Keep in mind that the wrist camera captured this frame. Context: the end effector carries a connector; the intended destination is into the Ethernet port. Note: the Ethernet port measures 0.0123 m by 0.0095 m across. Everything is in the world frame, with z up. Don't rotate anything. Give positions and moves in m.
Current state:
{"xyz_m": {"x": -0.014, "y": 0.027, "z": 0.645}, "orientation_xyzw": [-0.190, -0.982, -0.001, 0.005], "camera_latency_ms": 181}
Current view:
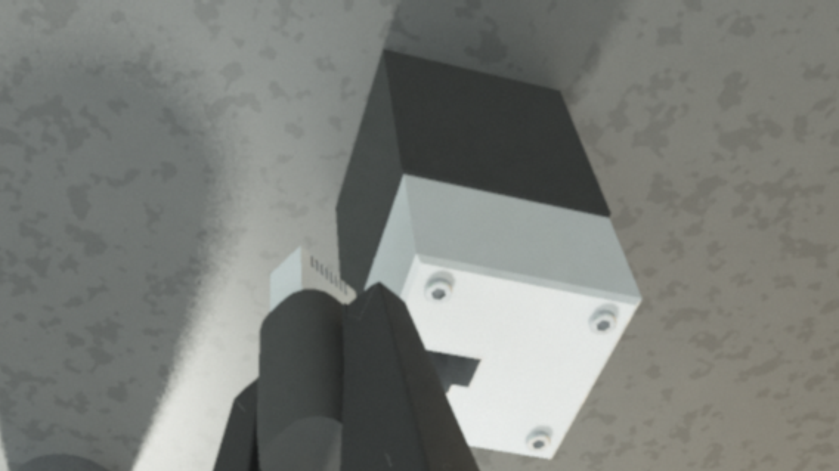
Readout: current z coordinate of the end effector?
0.645

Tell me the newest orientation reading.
[-0.190, -0.982, -0.001, 0.005]

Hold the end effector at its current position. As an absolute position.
{"x": -0.014, "y": 0.027, "z": 0.645}
